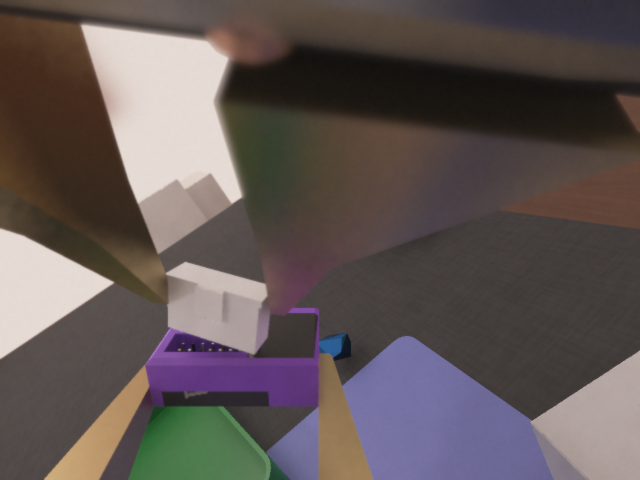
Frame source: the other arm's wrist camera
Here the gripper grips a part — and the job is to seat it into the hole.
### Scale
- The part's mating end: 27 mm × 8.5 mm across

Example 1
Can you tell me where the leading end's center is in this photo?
(218, 333)
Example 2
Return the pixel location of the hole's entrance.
(215, 342)
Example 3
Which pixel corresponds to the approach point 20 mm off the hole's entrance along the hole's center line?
(208, 281)
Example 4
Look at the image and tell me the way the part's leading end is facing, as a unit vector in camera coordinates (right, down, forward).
[-0.14, 0.93, 0.35]
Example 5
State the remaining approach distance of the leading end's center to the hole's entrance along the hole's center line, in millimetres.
4.8 mm
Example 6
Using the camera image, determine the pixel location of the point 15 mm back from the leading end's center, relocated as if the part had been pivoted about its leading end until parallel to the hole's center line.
(212, 286)
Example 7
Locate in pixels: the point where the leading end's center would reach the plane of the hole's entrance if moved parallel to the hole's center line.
(219, 346)
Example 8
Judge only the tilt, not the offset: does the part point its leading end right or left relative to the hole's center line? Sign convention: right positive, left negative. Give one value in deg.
-7.5
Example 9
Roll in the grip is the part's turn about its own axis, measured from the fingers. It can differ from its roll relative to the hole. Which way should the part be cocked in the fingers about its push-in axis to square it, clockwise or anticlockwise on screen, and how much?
anticlockwise, 16.7°
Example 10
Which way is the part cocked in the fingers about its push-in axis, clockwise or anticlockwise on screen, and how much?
clockwise, 16.7°
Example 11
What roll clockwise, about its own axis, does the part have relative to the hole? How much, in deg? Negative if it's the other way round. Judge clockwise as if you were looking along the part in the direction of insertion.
+16.3
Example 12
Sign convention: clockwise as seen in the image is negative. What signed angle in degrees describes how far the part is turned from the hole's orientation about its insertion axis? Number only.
-16.3
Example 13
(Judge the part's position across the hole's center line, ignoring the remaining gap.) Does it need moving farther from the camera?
Yes.
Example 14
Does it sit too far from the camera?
No.
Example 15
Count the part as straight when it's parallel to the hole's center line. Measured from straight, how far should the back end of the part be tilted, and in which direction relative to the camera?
3.1°, away from the camera
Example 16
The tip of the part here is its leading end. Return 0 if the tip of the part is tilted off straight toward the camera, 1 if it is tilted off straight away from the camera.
1
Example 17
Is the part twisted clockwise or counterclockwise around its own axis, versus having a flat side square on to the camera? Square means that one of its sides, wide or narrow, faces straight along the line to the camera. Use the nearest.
Clockwise
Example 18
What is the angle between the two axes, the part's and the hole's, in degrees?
8.1 degrees
